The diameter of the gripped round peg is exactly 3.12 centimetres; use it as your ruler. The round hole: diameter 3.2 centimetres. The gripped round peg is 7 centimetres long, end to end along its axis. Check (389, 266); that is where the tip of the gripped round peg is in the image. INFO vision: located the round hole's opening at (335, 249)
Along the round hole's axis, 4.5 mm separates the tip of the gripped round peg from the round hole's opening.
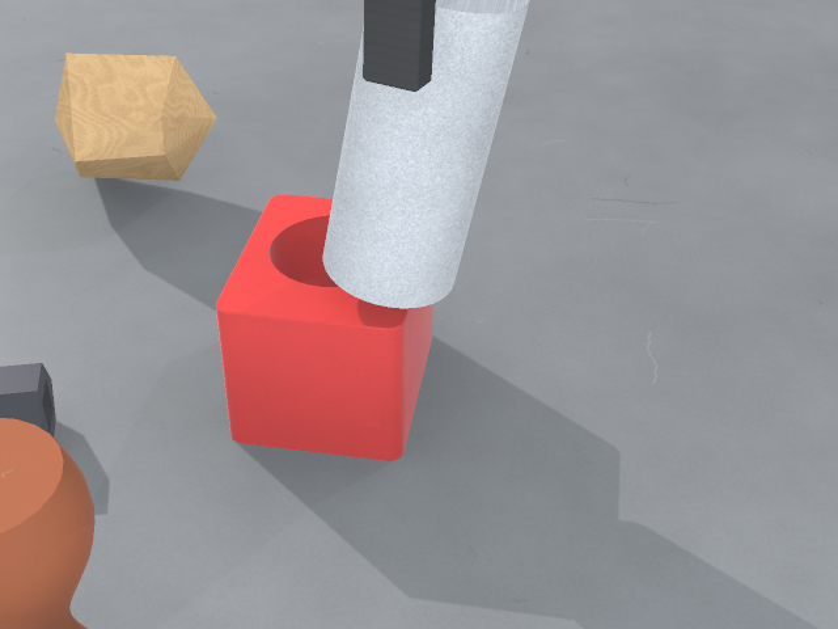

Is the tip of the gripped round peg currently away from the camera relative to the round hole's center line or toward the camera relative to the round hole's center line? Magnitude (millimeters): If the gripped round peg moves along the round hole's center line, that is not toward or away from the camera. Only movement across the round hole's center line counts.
Toward, 14.6 mm
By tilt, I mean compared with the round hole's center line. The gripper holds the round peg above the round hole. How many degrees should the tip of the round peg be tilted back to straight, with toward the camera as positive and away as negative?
+2°
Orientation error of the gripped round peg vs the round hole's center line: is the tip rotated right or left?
Left
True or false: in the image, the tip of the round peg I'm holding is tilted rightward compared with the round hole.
False
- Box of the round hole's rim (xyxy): [270, 215, 400, 287]
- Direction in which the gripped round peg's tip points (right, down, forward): [-0.19, 0.77, 0.60]
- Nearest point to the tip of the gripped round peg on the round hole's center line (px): (334, 233)
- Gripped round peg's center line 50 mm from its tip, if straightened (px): (388, 65)
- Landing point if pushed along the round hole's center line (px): (389, 282)
